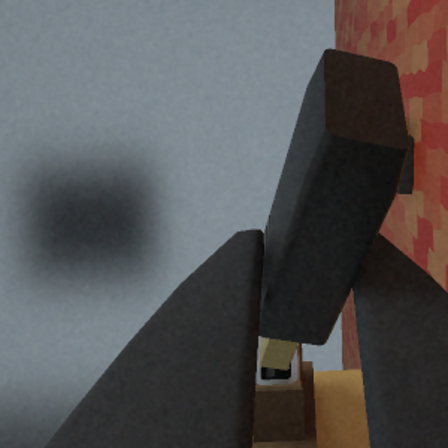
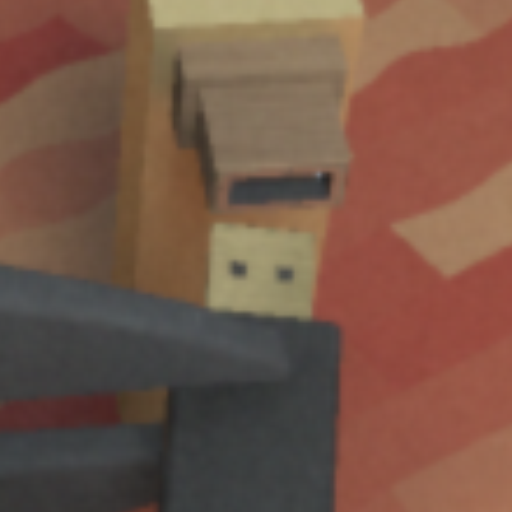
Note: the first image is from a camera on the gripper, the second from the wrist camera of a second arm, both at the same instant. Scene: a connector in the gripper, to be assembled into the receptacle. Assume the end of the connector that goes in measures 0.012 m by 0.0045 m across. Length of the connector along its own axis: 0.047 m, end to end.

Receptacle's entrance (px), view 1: [276, 351]
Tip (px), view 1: [275, 336]
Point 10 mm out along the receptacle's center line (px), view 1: [273, 306]
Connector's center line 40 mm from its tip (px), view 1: [345, 145]
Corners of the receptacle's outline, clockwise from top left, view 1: [262, 326], [290, 325], [291, 379], [260, 380]
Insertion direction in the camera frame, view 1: [0.01, 0.83, 0.56]
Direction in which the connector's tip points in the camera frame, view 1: [-0.25, 0.68, 0.69]
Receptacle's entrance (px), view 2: [280, 189]
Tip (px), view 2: [262, 235]
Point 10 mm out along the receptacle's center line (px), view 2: [295, 253]
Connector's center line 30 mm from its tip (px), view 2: [246, 481]
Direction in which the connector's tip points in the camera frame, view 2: [0.09, -0.88, 0.47]
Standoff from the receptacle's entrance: 7 mm
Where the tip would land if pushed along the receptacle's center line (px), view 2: [252, 191]
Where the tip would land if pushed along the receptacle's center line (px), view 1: [276, 366]
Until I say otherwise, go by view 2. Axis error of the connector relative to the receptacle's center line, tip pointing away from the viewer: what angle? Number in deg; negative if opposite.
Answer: -12
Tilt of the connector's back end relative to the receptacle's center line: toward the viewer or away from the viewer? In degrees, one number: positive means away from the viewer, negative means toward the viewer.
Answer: 12
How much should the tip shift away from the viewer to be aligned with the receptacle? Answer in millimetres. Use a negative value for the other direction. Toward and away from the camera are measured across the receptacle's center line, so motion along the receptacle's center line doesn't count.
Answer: 1
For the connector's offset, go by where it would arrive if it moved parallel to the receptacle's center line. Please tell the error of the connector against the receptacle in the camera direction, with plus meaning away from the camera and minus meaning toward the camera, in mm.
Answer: -1 mm
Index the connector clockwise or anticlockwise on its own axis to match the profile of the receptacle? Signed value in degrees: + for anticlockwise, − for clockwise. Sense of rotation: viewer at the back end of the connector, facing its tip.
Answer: 1
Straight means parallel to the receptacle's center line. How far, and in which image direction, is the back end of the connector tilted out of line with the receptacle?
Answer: 15° to the left
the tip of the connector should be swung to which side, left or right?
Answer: left
